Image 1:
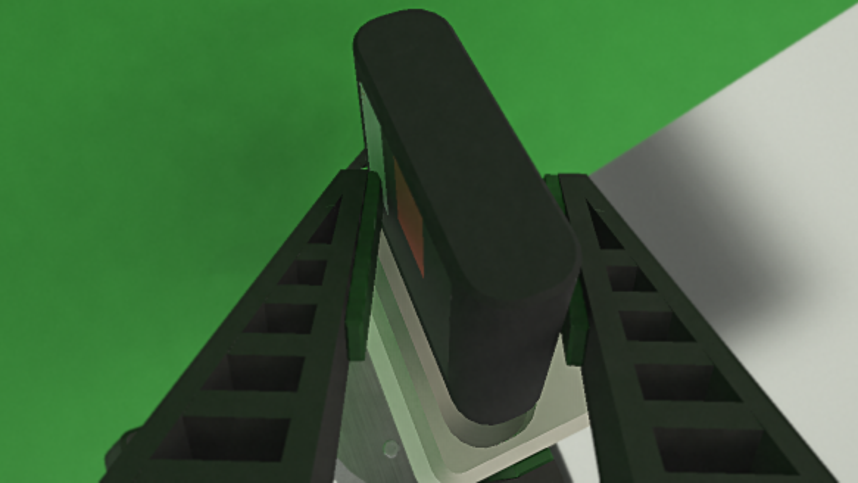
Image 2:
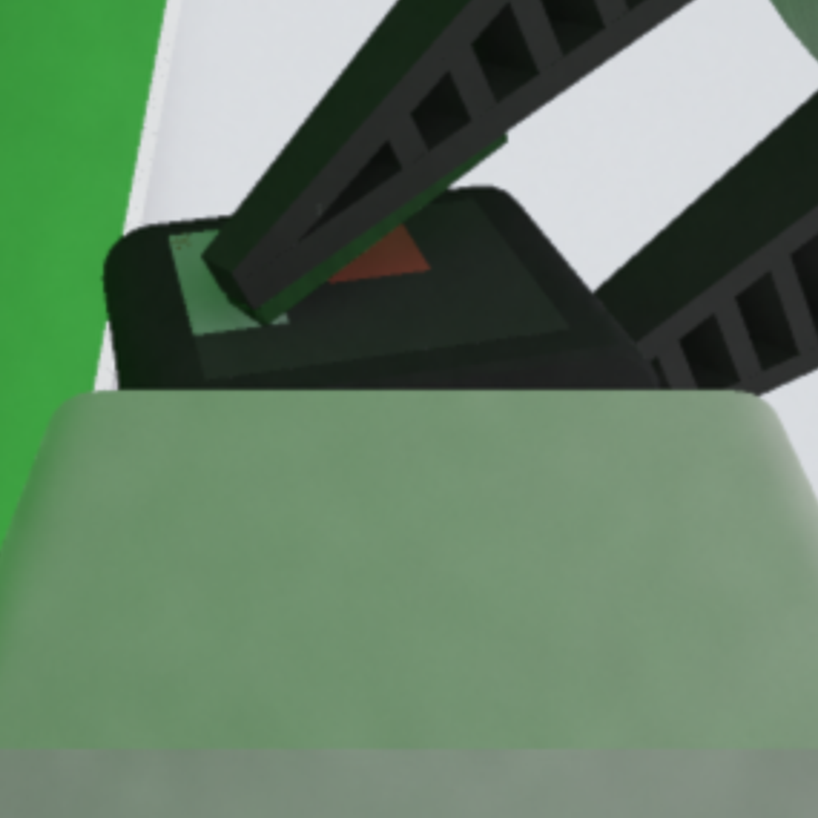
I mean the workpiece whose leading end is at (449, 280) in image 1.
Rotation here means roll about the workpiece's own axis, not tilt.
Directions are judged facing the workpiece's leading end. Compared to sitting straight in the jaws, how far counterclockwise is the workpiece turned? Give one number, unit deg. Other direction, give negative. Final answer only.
-23.2
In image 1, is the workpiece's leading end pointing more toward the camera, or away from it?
away
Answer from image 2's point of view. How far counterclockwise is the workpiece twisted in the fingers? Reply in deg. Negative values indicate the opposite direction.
-23.2
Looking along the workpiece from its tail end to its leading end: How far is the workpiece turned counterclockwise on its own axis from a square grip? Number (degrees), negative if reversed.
23.2
